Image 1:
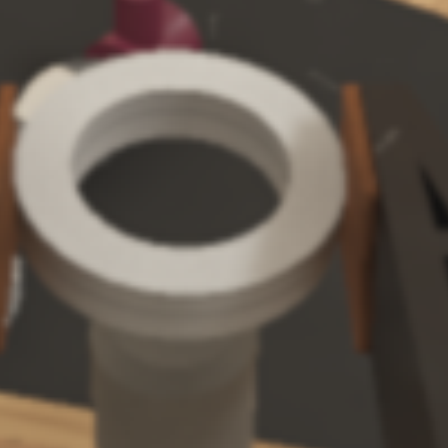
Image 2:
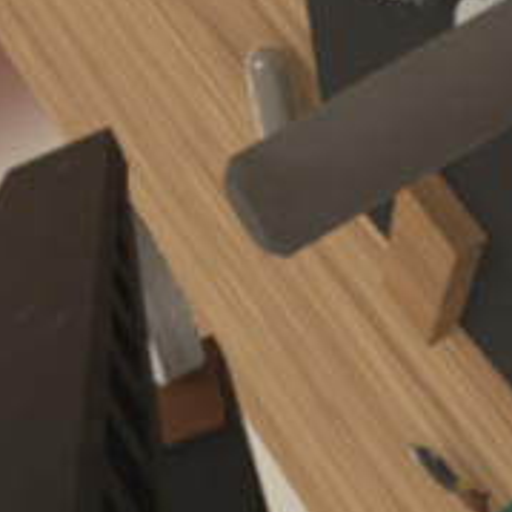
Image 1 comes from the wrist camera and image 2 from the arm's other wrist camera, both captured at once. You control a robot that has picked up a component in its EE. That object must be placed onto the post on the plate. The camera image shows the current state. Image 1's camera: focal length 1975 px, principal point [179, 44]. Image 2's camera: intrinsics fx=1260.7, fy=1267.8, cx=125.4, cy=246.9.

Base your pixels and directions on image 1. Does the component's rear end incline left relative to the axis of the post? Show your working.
Leading end at [177, 213]
10 mm back along its center line: [183, 127]
If it were straight, that would be at [177, 126]
The difference has a component of 6.2 px right
At about 12.65 px/mm, that's 6.2 / 12.65 = 0.5 mm
Its rear end leans asin(0.5 / 10) = 3° that way, so its leading end points left
Final answer: No

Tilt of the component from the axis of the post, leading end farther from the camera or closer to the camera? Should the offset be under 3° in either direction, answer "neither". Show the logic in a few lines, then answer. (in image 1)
Leading end at [177, 213]
10 mm back along its center line: [183, 127]
If it were straight, that would be at [177, 126]
The difference has a component of 1.4 px closer to the camera
At about 8.84 px/mm, that's 1.4 / 8.84 = 0.2 mm
Its rear end leans asin(0.2 / 10) = 1° that way, so its leading end points farther from the camera
Final answer: neither
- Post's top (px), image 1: [173, 317]
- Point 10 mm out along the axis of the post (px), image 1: [173, 240]
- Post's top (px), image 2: [245, 215]
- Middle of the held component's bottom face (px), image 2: [152, 268]
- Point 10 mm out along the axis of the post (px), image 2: [177, 255]
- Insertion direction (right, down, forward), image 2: [0.86, -0.50, 0.09]
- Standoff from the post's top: 13.6 mm
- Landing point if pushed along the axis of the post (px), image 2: [245, 214]
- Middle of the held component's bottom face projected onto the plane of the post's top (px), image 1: [177, 320]
